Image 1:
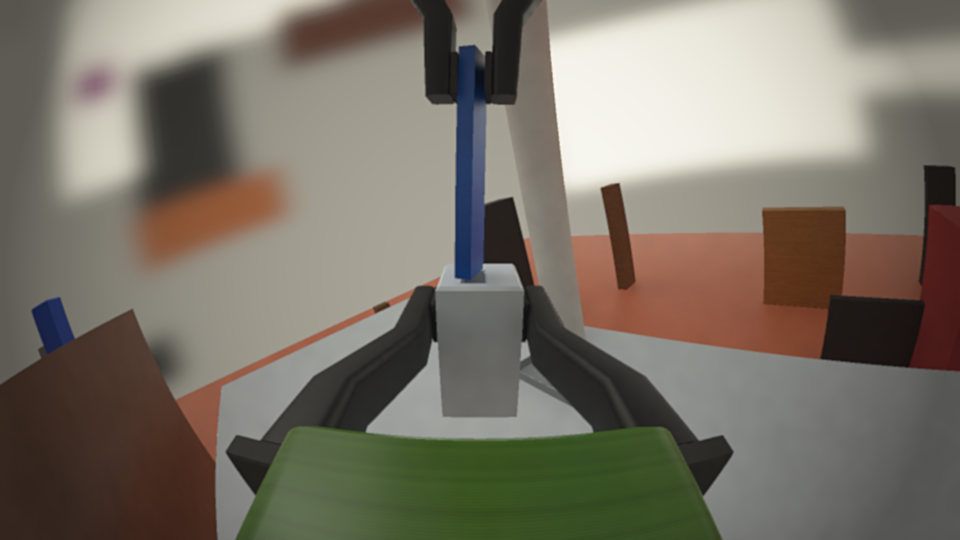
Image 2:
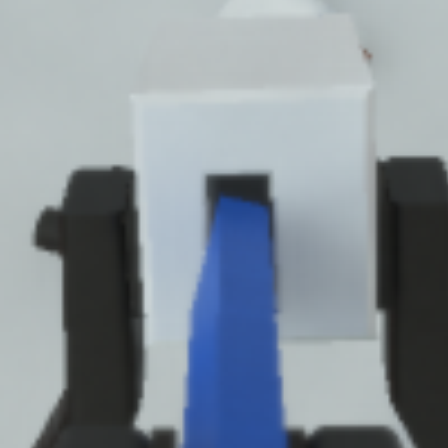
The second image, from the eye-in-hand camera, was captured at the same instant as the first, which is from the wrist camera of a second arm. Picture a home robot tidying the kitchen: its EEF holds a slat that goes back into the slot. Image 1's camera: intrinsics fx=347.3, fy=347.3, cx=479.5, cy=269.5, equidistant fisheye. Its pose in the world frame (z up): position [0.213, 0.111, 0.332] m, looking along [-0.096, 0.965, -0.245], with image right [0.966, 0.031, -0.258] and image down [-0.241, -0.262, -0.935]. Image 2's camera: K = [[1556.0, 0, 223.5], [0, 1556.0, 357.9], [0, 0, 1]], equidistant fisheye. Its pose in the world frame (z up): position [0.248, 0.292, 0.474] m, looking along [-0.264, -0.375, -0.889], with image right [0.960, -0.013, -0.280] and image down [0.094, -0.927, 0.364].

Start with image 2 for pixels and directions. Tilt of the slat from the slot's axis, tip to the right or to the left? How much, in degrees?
Left, 1 deg

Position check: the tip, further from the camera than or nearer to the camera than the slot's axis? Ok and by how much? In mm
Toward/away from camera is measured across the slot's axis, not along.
Further, 1.6 mm

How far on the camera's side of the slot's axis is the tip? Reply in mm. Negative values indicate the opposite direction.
-1.6

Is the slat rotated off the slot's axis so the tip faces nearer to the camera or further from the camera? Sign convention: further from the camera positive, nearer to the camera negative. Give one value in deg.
0

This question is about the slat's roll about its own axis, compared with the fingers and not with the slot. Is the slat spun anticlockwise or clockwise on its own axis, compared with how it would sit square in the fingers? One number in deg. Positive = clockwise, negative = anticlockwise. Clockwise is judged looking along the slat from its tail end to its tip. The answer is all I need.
14

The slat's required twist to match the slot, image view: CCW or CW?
CCW

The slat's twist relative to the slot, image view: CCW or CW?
CW
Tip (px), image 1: [469, 273]
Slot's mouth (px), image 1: [474, 275]
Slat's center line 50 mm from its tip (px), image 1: [471, 132]
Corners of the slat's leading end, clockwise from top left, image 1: [454, 278], [468, 267], [483, 269], [470, 280]
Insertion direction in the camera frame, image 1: [0.00, 0.97, 0.26]
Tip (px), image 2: [228, 258]
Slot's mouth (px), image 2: [241, 243]
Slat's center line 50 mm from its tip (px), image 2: [228, 429]
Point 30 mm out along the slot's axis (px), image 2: [237, 331]
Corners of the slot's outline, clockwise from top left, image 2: [205, 176], [271, 174], [275, 309], [212, 311]
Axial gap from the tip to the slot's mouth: 1.2 mm
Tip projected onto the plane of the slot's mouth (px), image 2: [228, 255]
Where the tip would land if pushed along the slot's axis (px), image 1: [469, 277]

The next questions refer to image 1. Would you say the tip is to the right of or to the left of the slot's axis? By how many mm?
Left, 1.6 mm

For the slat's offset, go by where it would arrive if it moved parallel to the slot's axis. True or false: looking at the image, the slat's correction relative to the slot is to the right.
True

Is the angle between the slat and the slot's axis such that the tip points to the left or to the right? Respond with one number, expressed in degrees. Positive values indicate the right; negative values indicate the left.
-1

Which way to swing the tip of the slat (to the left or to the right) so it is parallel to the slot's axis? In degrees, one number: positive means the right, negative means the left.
1

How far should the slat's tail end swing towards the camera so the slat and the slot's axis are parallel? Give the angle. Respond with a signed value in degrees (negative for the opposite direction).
0
